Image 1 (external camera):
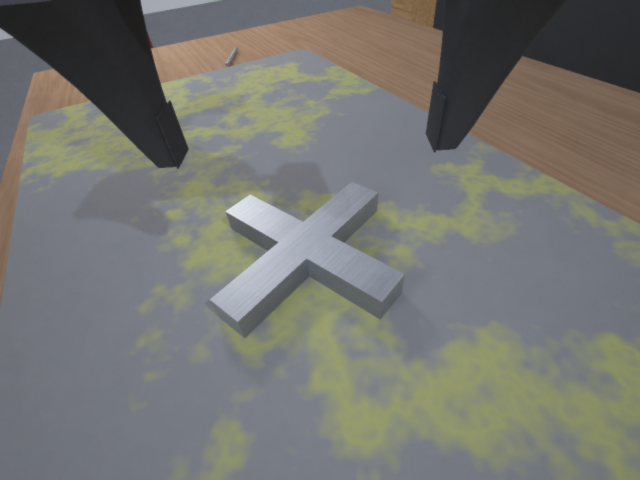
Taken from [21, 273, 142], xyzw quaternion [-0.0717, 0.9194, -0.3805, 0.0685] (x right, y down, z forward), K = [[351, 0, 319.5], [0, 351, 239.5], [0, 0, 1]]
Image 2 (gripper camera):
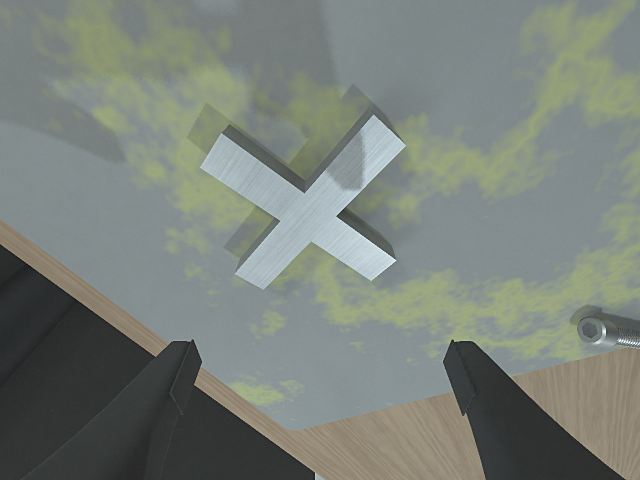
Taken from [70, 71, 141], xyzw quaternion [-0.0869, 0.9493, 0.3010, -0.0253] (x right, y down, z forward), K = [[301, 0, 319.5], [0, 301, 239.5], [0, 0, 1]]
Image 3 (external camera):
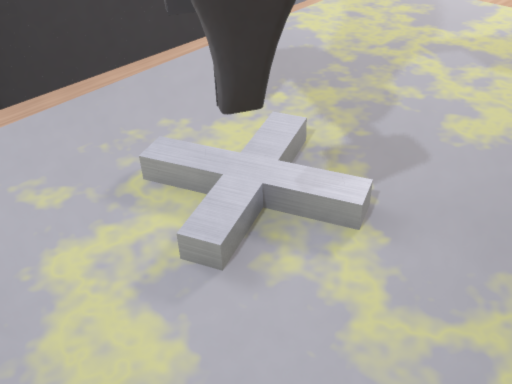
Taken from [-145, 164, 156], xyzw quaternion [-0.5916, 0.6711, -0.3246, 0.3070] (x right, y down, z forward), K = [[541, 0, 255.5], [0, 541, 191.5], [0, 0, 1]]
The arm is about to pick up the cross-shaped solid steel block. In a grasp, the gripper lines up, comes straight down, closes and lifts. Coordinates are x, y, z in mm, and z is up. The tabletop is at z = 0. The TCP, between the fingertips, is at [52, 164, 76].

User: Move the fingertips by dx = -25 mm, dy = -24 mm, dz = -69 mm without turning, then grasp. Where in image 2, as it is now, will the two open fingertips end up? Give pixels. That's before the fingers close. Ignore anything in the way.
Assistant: [291, 209] and [466, 209]

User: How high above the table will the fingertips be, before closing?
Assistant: 7 mm

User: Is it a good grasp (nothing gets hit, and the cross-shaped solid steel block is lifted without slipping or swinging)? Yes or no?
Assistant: No

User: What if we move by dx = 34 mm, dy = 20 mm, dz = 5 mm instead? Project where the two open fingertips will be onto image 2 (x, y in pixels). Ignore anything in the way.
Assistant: [103, 385] and [342, 385]
